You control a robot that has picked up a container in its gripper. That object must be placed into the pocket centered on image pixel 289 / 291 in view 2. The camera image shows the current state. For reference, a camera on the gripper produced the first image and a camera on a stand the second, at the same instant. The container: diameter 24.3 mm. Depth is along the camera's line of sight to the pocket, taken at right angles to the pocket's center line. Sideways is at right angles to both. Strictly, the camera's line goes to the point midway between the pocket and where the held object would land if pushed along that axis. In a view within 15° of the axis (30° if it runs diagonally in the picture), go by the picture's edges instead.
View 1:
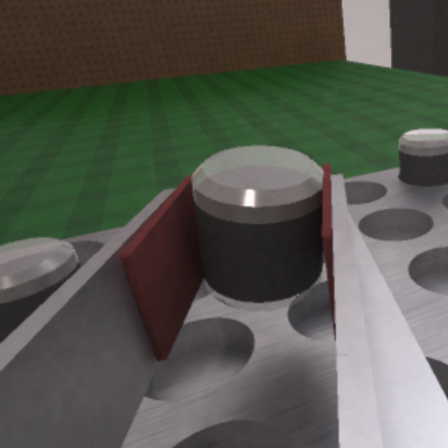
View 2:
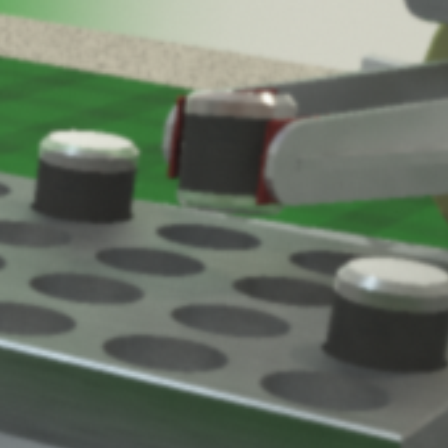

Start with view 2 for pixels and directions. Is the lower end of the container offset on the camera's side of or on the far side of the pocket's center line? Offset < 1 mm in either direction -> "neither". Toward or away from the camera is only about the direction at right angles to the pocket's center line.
Far side
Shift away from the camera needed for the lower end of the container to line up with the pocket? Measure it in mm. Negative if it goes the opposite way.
-8.1
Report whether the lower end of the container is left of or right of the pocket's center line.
Left
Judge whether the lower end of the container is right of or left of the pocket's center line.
Left
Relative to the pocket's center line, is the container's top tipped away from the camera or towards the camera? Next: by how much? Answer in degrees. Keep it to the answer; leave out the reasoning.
9° away
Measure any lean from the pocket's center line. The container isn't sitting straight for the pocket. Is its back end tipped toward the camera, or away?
Away
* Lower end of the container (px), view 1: [265, 279]
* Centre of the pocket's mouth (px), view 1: [195, 354]
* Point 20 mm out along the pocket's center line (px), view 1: [171, 277]
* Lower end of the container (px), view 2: [230, 210]
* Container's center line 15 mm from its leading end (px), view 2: [237, 144]
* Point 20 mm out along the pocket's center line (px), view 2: [303, 204]
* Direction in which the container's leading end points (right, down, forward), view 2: [-0.06, 0.98, 0.20]
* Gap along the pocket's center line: 14.8 mm
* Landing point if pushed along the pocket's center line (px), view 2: [221, 274]
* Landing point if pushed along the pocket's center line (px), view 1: [276, 333]
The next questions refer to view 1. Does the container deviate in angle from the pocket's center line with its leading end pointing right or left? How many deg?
6° left
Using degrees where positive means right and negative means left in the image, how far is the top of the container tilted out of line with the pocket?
6°
